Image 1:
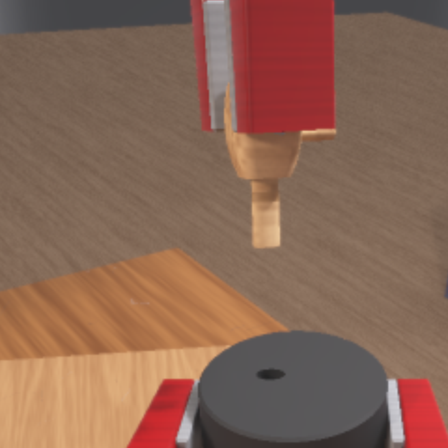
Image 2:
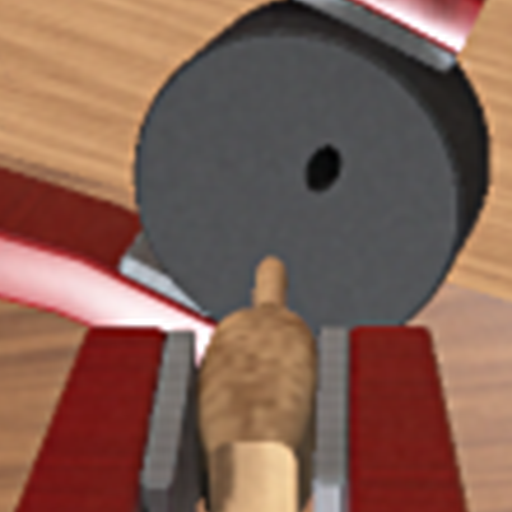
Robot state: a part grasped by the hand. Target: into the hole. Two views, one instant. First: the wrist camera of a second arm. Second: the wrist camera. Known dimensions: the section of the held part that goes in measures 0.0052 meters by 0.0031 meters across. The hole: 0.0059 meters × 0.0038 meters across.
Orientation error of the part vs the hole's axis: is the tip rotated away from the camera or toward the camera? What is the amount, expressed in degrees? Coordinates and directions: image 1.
Toward, 16°
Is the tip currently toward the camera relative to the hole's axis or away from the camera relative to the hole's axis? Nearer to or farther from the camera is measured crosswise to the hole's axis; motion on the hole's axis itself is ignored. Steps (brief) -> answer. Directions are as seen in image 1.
Image 1: tip at (266, 246), hole at (270, 374)
Image 2: tip at (271, 279), hole at (323, 169)
Let g be the gap along the axis, d the offset away from image 1's camera, and s the offset to the right in image 1
s ≈ 0.3 mm
In image 1 it looks 24.0 mm out along the axis: 0.82 g + 0.57 d = 24.0
In image 2 it looks 2.9 mm across the axis (right is positive): 0.96 d + 0.29 s = 2.9
Solving: g = 27.2 mm, d = 2.9 mm
Answer: Away
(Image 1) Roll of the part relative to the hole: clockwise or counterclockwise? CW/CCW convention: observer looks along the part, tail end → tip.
Counterclockwise
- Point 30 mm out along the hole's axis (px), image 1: (264, 239)
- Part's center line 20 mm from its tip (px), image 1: (263, 138)
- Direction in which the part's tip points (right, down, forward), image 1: [0.01, 0.98, 0.21]
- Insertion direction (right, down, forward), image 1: [0.00, 0.88, 0.47]
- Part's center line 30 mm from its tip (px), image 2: (254, 462)
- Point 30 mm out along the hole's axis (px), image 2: (235, 276)
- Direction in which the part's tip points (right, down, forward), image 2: [-0.02, -0.39, 0.92]
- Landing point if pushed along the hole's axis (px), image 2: (346, 182)
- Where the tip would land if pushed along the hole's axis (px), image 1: (271, 366)
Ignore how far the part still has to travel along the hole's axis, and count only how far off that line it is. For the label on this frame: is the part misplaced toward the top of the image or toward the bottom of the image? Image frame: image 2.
Bottom
